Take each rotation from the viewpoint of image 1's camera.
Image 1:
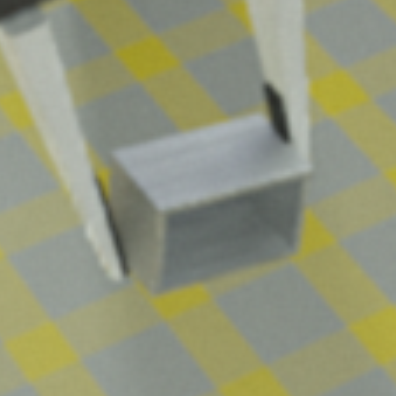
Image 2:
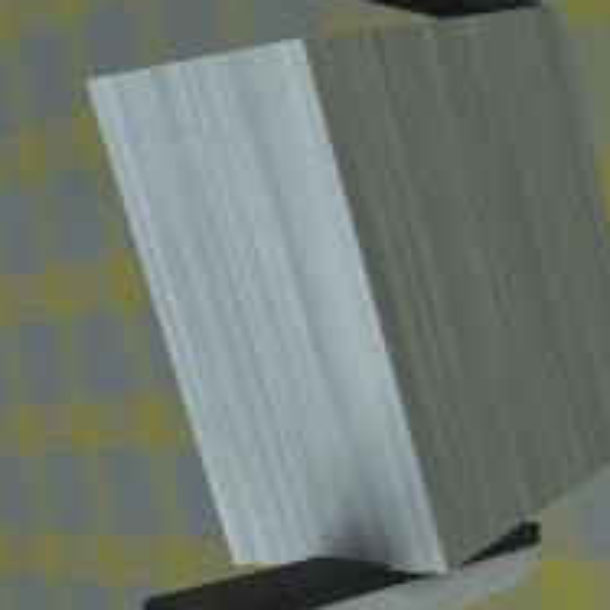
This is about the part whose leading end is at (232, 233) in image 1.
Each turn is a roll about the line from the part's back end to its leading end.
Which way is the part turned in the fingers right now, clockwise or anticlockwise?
clockwise
